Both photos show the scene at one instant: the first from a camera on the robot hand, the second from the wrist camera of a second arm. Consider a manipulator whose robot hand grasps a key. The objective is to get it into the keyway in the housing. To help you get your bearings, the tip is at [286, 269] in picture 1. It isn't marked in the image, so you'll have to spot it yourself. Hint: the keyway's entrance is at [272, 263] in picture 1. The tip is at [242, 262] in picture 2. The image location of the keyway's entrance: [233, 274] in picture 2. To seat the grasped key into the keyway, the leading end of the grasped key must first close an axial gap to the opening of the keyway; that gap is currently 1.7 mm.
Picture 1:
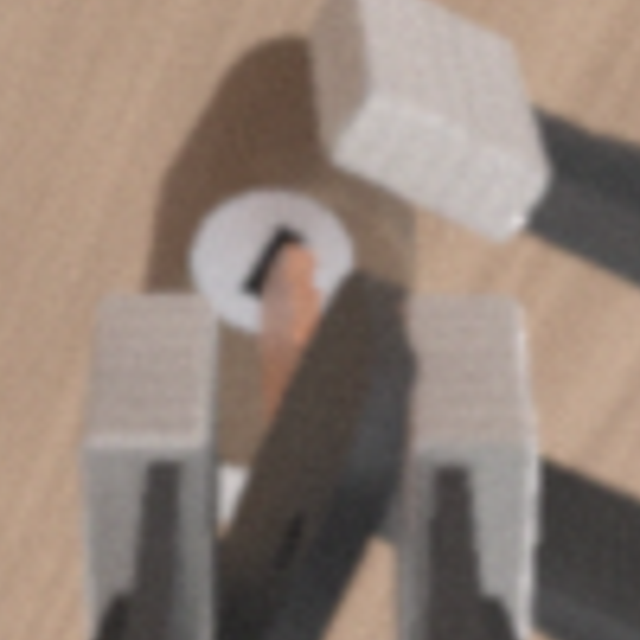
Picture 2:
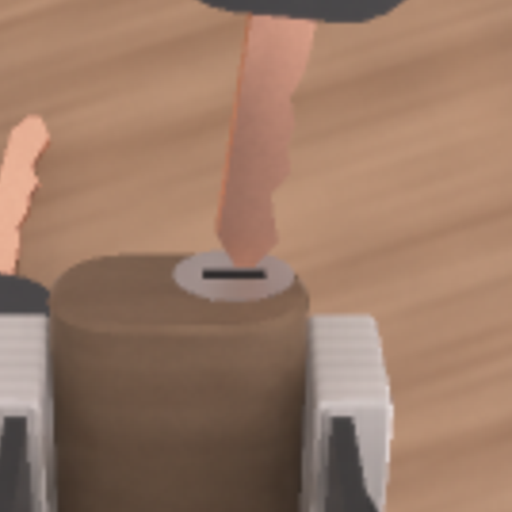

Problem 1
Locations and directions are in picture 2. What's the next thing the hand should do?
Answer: Tilt the key's rear end 7° to the left, pivoting on its tip. Twist it 6° clockwise, as seen from its rear end. Move the key 0.9 mm to the left and 0.7 mm away from the viewer. Then guide it straight in.
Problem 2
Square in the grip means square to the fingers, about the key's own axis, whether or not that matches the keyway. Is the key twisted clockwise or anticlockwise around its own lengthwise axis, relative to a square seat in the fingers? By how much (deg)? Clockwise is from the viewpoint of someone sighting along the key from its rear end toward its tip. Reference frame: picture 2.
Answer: Clockwise, 23°
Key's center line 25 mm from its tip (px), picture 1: [300, 402]
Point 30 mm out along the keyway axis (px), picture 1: [260, 471]
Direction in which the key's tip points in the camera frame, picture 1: [-0.04, -0.30, 0.95]
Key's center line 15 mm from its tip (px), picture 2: [265, 123]
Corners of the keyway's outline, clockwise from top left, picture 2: [201, 269], [265, 269], [266, 279], [201, 279]
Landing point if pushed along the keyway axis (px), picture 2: [242, 277]
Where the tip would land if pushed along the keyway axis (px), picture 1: [286, 259]
